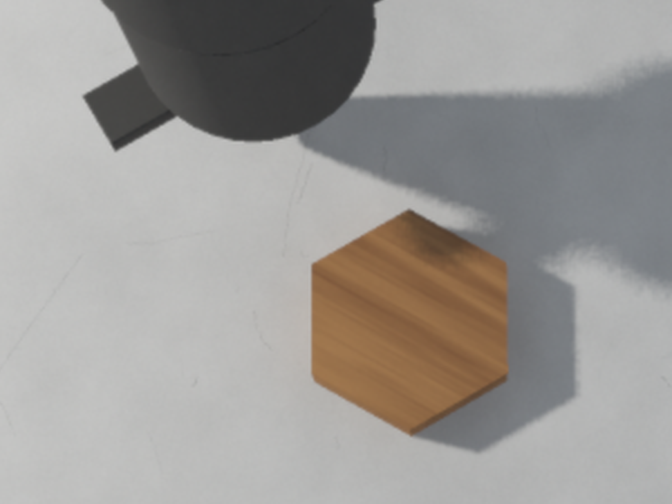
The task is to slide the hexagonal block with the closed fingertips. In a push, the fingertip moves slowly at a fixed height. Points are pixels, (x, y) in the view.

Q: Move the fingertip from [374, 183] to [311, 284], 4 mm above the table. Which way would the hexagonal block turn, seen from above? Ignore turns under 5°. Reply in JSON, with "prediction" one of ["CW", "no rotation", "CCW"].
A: {"prediction": "CCW"}
